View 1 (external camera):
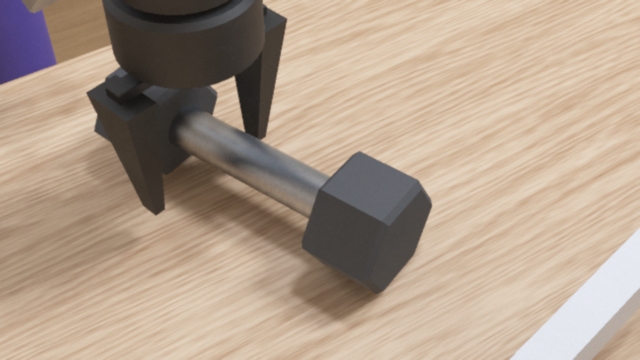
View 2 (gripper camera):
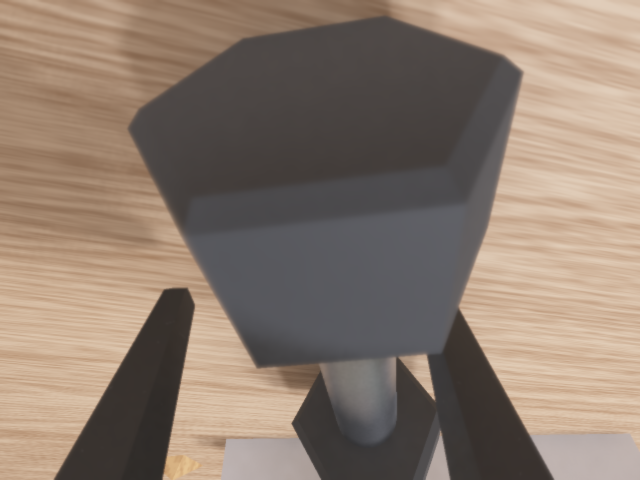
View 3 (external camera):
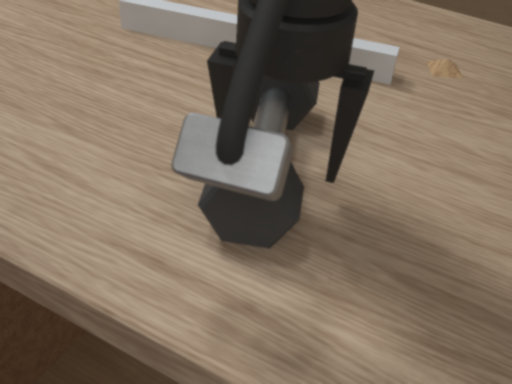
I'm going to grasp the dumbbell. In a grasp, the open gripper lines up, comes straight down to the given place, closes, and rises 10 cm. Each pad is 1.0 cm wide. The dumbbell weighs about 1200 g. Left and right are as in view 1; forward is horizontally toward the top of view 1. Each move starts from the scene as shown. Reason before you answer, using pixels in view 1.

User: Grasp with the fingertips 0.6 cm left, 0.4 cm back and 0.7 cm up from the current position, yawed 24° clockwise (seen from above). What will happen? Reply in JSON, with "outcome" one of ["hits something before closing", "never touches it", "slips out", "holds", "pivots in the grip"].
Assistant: Open fingertips: (132, 186) and (253, 149)
Their height above the table: 2.5 cm
Way in: a finger hits the dumbbell at (255, 138).
Answer: {"outcome": "hits something before closing"}

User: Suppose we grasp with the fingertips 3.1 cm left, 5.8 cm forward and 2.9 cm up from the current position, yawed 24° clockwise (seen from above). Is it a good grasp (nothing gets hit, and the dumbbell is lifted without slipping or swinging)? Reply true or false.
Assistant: Open fingertips: (95, 75) and (211, 44)
Their height above the table: 4.7 cm
Way in: clear.
The fingers overlap it by 0.8 cm from their tips.
They meet a corner or a slope.
That's too steep for friction to hold.
Answer: false
